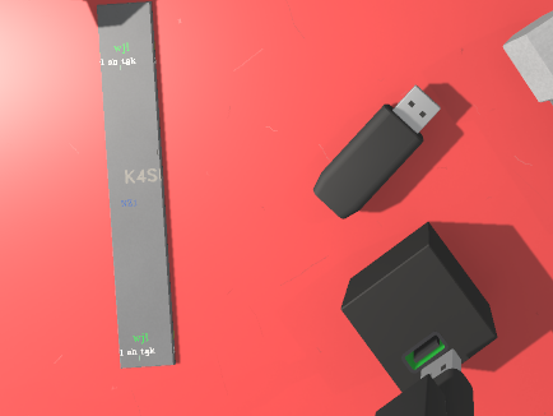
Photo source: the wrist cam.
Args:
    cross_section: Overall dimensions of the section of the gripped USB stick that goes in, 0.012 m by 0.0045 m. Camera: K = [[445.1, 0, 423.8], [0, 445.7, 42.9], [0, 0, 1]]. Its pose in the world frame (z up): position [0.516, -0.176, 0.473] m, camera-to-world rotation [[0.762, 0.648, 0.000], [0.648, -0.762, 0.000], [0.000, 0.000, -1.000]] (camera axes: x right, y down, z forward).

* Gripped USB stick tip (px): [441, 364]
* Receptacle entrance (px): [424, 352]
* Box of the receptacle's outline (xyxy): [404, 334, 445, 370]
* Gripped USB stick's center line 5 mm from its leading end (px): [440, 377]
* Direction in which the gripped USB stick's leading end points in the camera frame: [0.08, 0.00, 1.00]
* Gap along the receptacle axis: 9 mm
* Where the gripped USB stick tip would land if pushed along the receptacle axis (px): [440, 345]
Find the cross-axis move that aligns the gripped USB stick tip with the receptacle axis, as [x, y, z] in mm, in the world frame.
[-2.3, -5.0, 0.0]
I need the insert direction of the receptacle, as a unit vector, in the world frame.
[0.00, 0.00, -1.00]
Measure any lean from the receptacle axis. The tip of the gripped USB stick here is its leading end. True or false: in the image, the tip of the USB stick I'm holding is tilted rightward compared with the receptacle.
True
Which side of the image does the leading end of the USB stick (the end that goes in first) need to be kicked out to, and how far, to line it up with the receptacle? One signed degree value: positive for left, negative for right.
5°
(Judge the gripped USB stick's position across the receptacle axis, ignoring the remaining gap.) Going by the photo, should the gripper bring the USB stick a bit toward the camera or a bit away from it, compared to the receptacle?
A bit away from the camera, 2 mm.
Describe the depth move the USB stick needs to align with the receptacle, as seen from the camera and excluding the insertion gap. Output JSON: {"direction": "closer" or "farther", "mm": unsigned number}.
{"direction": "farther", "mm": 2}
